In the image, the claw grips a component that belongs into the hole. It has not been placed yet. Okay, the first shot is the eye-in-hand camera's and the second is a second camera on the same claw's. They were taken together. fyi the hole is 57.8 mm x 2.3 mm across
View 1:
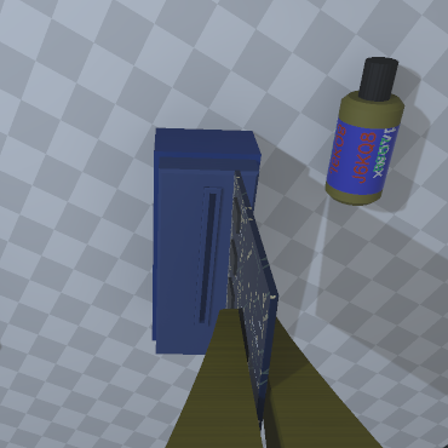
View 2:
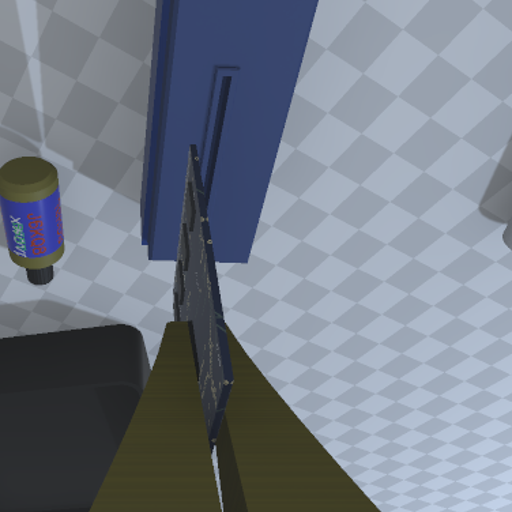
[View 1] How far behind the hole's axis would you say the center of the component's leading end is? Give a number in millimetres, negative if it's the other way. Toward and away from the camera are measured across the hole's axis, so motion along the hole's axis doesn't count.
-10.7
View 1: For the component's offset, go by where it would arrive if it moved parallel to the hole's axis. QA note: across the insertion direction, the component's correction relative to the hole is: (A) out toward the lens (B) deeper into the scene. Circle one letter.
B
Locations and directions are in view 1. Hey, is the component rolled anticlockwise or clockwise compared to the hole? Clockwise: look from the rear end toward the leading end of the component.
anticlockwise
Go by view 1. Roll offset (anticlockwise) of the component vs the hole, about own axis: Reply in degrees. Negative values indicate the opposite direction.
2
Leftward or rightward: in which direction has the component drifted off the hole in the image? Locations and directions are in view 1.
Rightward
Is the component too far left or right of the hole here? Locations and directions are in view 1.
right
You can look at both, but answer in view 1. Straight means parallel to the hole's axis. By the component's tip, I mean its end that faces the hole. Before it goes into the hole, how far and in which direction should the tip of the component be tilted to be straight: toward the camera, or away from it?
4° toward the camera
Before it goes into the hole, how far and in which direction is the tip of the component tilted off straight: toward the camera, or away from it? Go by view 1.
4° away from the camera
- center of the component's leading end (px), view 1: (231, 250)
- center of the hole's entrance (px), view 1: (206, 264)
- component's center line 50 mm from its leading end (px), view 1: (250, 347)
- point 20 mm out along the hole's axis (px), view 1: (210, 298)
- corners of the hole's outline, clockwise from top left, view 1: (209, 194), (216, 194), (204, 322), (199, 322)
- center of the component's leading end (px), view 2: (182, 227)
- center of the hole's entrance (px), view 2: (210, 173)
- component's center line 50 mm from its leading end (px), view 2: (200, 376)
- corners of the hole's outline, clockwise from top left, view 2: (222, 76), (231, 77), (200, 248), (193, 248)
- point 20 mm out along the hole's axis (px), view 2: (218, 217)
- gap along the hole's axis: 9.3 mm
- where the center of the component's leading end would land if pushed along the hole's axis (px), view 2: (180, 207)
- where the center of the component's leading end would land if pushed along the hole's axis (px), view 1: (229, 236)
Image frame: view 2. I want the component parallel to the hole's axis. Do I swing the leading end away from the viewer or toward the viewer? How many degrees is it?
away, 4°
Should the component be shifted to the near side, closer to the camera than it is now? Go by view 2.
Yes
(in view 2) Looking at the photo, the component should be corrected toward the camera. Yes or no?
Yes
